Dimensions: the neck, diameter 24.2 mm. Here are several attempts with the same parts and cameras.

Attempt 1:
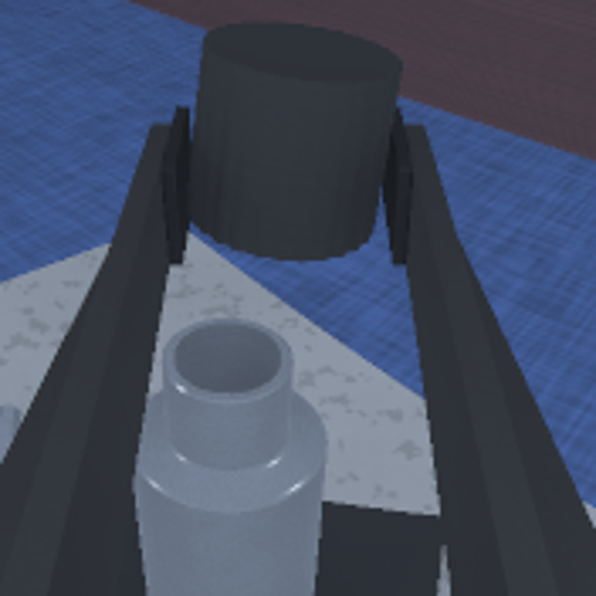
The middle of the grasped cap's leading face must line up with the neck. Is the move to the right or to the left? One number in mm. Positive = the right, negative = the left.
-8.7

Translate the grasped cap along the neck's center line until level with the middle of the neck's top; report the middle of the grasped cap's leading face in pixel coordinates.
(275, 358)

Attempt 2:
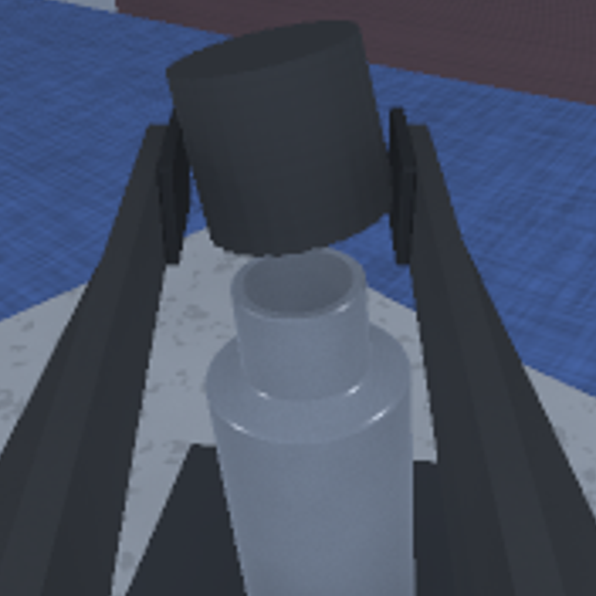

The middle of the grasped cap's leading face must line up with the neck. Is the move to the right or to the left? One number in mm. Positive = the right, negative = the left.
-1.9

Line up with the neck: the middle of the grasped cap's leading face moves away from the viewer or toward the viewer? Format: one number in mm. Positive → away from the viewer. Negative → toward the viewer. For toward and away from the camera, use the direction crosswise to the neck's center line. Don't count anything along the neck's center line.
5.2

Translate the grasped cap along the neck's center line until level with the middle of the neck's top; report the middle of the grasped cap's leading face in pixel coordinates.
(310, 295)

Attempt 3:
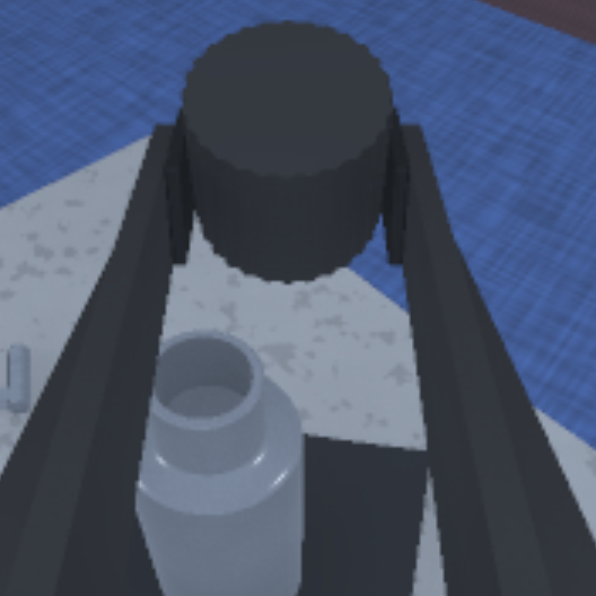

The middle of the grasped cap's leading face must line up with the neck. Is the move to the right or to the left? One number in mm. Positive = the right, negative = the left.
-17.7

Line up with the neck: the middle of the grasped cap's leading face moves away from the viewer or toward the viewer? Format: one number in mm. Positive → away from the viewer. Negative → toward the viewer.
-7.6

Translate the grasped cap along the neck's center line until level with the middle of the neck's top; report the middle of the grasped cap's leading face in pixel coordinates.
(289, 341)

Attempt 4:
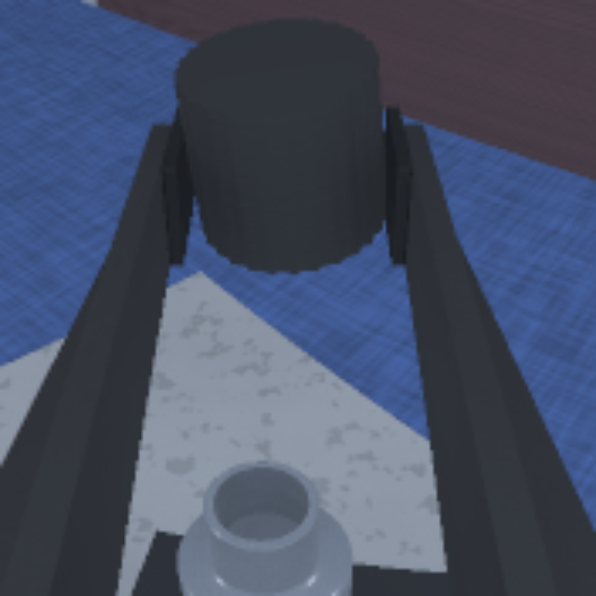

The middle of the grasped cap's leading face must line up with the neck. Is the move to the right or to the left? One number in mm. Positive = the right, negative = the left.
-8.1

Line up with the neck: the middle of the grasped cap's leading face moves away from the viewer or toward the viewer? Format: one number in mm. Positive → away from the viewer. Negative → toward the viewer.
-8.0

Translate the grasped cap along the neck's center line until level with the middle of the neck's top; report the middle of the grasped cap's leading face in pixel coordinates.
(298, 472)

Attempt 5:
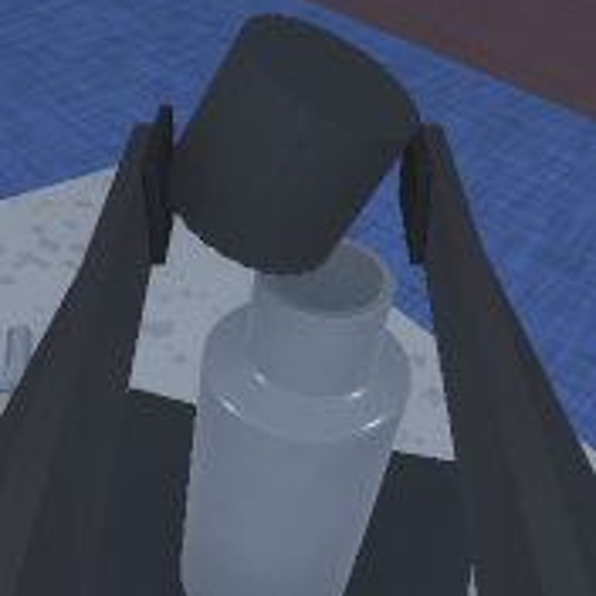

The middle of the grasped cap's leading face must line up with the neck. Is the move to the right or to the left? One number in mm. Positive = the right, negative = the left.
14.8

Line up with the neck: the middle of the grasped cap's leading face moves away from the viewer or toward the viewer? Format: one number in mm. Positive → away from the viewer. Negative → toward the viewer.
-1.4

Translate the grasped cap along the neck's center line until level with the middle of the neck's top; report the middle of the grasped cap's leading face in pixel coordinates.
(242, 254)
